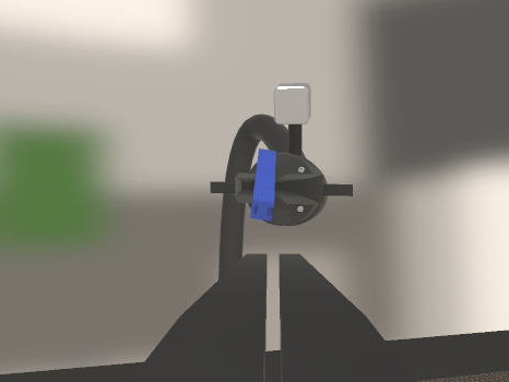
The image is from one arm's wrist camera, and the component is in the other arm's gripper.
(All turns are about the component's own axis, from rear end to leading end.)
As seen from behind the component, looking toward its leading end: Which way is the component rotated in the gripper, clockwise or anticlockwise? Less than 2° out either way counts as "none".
Anticlockwise

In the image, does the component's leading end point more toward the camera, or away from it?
Toward

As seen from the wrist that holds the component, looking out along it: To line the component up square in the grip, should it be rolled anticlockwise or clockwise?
Clockwise
